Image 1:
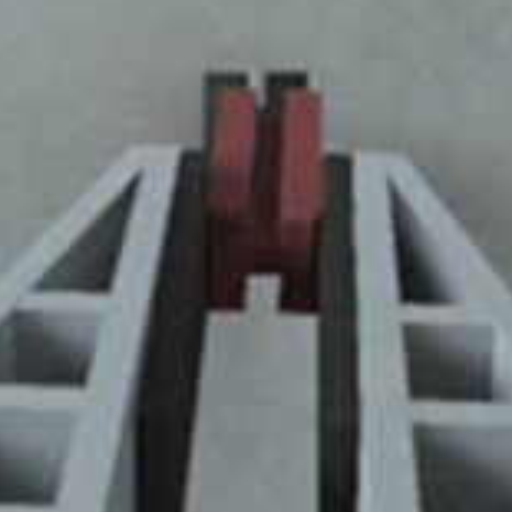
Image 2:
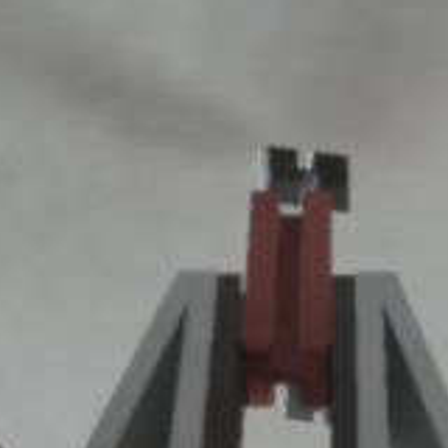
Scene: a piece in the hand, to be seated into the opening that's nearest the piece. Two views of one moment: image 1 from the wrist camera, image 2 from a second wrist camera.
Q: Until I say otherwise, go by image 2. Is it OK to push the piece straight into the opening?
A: No. Tilt the piece's tail end 7° left and 18° away from the camera, pivoting on its tip. Then push it straight in.
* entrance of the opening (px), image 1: (258, 127)
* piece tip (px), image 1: (271, 133)
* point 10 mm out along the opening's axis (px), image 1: (276, 138)
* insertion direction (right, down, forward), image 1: [-0.14, 0.04, 0.99]
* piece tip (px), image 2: (292, 220)
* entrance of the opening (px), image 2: (304, 179)
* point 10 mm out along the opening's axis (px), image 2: (286, 253)
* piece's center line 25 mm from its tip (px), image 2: (286, 375)
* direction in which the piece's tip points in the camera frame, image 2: [0.00, -0.68, 0.73]
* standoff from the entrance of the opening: 5.7 mm
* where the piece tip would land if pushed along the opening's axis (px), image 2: (302, 179)
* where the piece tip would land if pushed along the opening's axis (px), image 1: (261, 127)

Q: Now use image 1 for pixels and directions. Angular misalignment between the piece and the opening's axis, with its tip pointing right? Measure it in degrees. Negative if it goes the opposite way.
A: +10

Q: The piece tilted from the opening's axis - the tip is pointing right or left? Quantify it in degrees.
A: right, 10°
